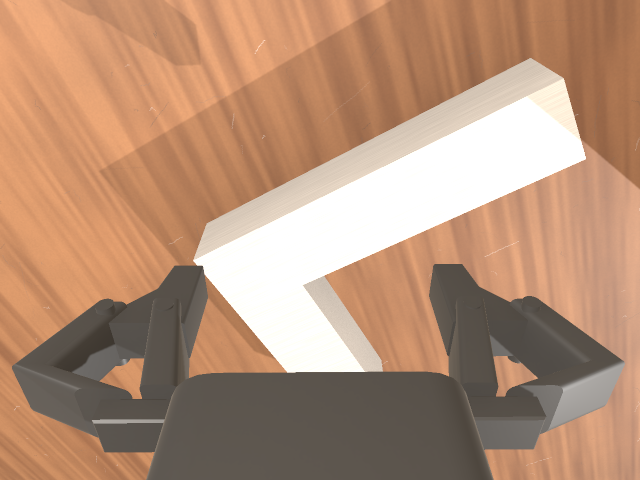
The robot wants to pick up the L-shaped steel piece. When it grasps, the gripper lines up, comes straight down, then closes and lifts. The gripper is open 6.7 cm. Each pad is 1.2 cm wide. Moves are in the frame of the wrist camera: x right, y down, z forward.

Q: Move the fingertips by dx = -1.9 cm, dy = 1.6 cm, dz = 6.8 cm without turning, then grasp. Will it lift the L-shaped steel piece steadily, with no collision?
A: No.

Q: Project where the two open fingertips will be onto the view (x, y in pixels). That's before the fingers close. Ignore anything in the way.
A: (197, 305) and (351, 304)

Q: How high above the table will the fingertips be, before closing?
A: 1.0 cm
